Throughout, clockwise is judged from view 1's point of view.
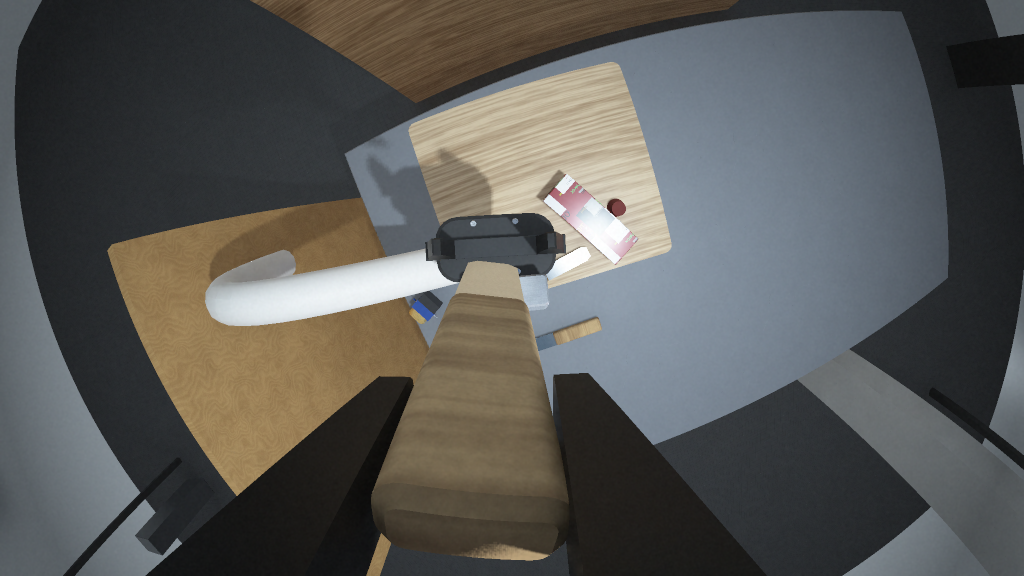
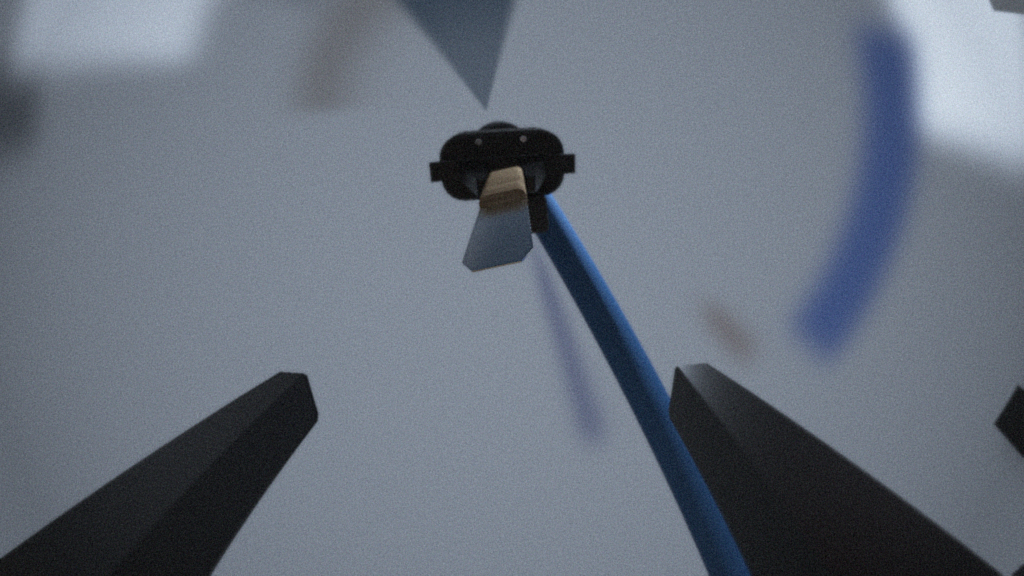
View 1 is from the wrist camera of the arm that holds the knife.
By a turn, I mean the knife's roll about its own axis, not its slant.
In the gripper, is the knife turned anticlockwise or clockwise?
clockwise
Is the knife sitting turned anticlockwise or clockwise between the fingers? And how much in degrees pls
clockwise, 10°
